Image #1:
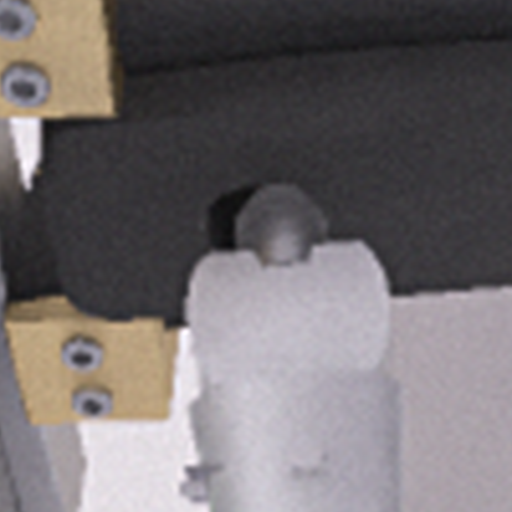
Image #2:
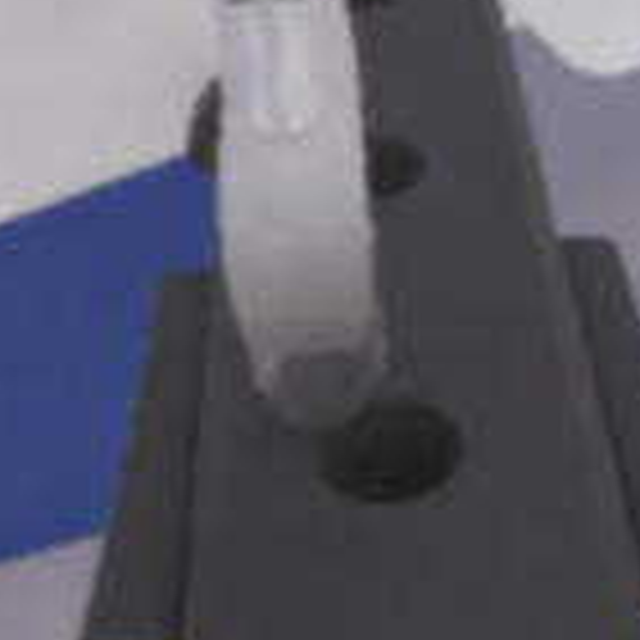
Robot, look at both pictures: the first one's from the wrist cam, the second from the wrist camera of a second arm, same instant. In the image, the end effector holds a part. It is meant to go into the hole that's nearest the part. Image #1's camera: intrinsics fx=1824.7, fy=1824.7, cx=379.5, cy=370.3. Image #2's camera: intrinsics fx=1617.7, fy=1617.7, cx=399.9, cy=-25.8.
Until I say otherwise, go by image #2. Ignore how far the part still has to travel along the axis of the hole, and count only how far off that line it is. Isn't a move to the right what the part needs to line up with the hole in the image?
Yes
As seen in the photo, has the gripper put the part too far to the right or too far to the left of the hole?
It has put it too far to the left.
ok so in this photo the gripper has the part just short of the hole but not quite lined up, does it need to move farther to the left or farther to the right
farther to the right
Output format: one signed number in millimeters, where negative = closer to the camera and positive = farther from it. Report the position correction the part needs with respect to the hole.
-3.2
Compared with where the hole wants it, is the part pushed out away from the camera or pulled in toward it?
Pushed out
